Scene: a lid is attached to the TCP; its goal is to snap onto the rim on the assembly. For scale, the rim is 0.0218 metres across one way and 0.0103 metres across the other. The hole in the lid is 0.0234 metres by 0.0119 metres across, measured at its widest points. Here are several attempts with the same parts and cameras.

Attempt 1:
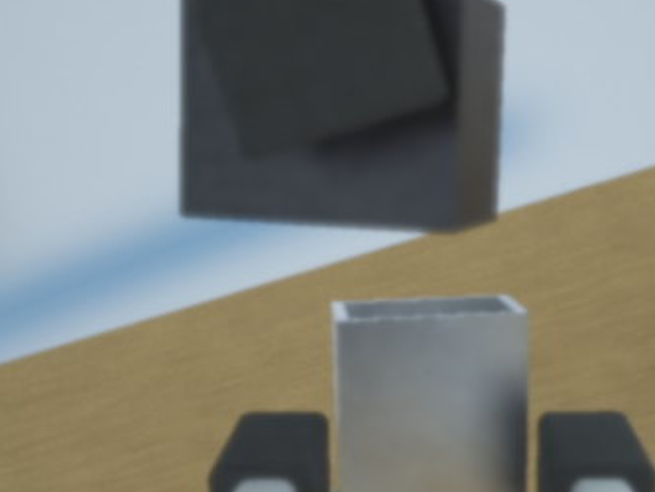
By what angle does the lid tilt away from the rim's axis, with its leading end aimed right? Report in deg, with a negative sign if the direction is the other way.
-3
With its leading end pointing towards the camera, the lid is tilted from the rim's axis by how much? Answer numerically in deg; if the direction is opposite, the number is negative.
2
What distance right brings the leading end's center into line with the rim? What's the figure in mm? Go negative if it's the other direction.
8.6
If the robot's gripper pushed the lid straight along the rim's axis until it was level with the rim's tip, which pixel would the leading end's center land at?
[347, 348]

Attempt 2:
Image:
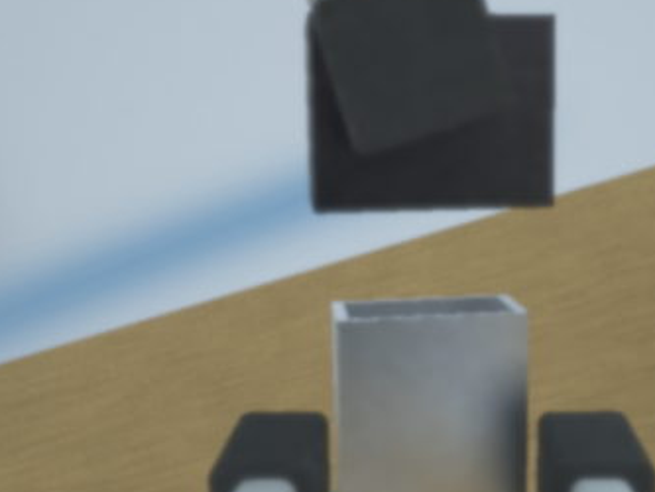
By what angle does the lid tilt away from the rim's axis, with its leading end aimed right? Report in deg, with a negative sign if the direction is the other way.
0
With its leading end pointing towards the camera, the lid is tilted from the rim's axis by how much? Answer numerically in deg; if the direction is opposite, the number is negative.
0
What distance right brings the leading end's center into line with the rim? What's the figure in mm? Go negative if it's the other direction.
0.0
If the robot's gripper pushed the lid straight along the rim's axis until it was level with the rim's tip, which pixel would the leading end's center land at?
[426, 307]

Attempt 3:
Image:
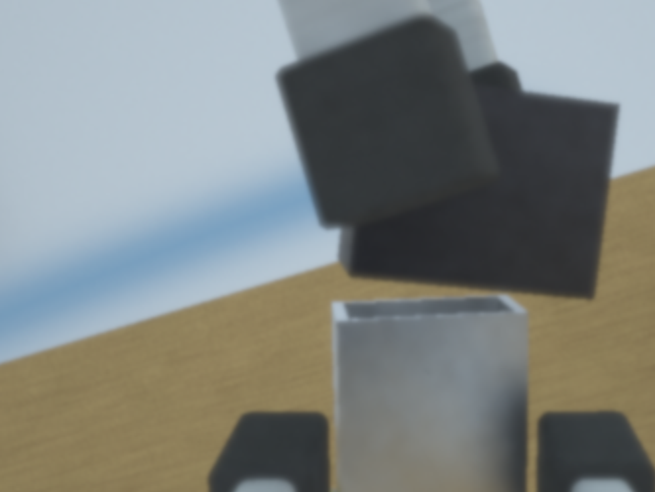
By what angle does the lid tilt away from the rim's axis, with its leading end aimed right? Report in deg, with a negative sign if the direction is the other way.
-7
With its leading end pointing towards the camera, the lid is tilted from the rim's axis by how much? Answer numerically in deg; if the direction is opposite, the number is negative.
4
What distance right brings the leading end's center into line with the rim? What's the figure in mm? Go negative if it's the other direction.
-3.8
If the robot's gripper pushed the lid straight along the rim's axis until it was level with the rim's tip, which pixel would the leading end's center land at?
[459, 316]

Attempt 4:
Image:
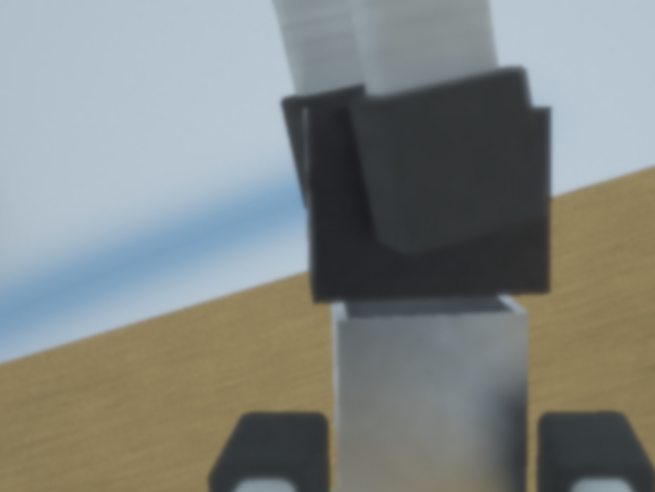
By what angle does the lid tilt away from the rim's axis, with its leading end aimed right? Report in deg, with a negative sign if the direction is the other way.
0
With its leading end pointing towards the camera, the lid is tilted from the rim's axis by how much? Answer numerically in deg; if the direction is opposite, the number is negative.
0
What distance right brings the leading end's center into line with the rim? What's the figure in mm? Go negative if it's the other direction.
0.4
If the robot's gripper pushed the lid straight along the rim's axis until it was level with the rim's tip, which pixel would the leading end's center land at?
[423, 307]

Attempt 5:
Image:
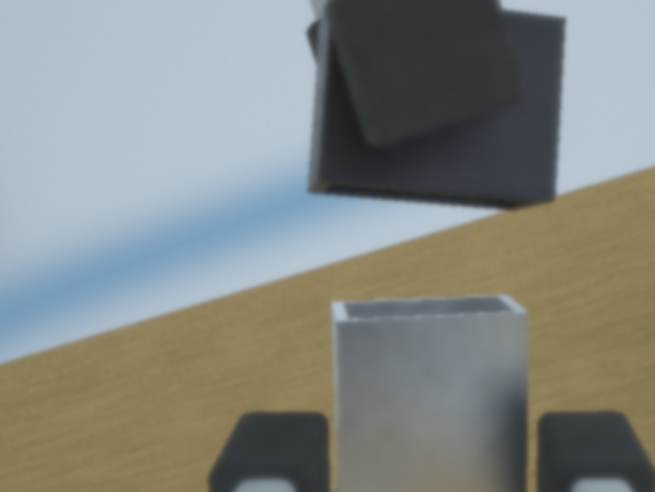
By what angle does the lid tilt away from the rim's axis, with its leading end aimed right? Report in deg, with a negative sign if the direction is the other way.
-4
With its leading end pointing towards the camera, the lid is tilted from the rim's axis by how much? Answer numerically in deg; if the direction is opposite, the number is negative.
11
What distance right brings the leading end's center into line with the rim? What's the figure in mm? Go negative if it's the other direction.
0.0
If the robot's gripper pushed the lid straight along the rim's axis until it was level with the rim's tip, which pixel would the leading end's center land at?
[427, 307]

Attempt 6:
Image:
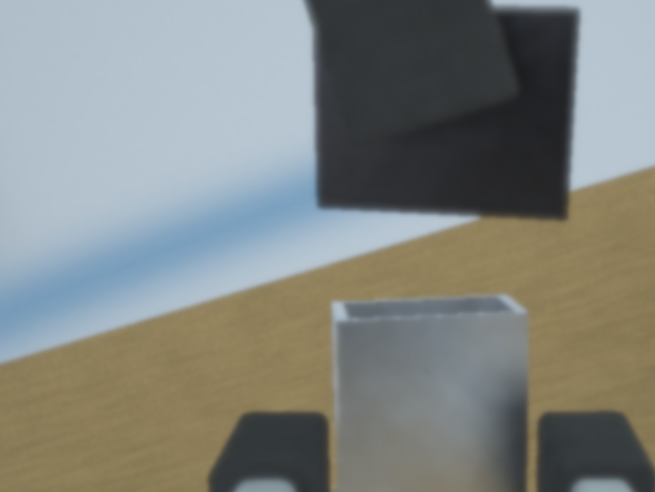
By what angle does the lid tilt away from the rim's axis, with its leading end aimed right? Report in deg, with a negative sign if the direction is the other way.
-1
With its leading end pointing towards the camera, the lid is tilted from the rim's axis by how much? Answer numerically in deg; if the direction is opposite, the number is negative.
-9
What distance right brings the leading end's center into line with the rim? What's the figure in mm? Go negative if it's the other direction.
-2.6
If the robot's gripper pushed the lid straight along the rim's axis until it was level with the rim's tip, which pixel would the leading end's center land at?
[449, 313]

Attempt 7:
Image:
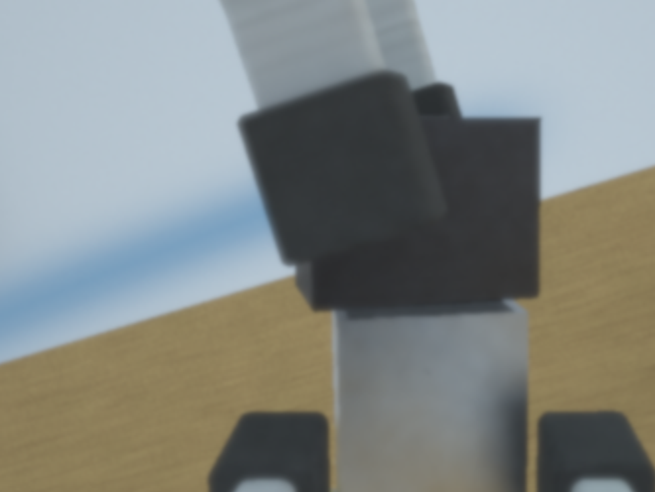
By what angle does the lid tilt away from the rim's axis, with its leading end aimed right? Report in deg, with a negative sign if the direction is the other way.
0
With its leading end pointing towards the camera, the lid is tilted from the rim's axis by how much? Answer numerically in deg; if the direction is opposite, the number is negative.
0
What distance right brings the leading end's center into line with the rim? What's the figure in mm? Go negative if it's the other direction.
1.6
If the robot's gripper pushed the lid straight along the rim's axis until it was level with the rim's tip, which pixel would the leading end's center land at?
[413, 303]

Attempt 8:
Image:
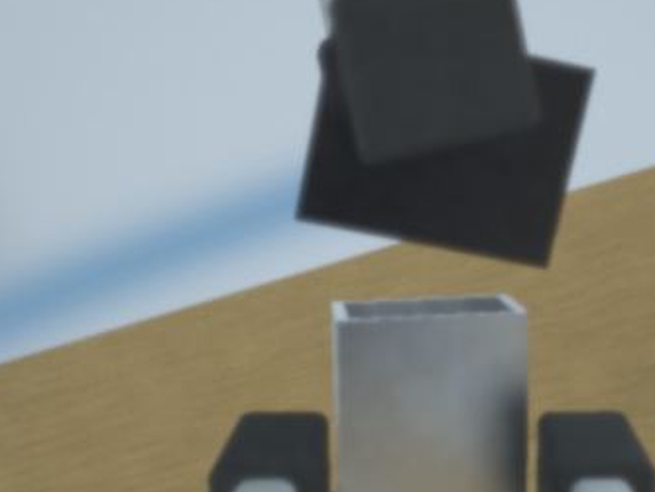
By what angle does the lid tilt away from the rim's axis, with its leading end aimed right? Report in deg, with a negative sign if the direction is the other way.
-13
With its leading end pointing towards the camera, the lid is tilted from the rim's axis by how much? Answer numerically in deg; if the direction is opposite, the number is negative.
-3
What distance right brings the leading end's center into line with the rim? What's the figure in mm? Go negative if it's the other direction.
0.9
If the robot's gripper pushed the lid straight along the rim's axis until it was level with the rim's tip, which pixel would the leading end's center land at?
[419, 319]
